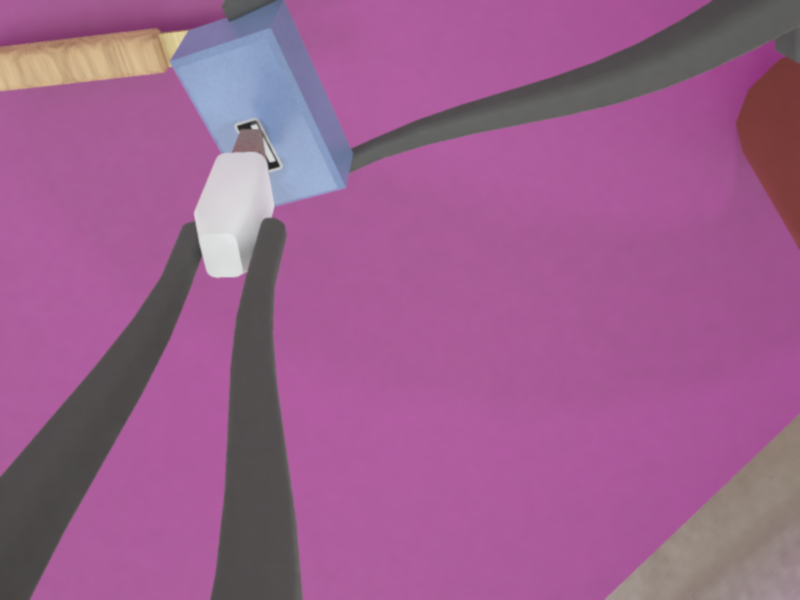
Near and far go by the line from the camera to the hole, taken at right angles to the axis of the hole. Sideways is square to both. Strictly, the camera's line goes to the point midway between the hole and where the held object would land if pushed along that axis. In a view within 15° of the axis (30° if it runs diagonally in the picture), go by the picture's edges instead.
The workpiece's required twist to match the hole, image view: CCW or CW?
CCW

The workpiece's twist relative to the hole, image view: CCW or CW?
CW

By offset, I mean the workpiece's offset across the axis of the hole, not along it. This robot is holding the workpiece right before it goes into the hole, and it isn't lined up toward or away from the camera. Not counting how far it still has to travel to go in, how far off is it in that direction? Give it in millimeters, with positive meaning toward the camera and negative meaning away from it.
+2 mm

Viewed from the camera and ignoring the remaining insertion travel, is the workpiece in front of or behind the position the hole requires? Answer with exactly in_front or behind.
in_front

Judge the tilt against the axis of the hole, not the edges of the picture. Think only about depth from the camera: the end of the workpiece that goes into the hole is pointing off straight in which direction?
Away from the camera

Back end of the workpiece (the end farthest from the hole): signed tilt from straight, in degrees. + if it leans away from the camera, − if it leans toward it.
-5°
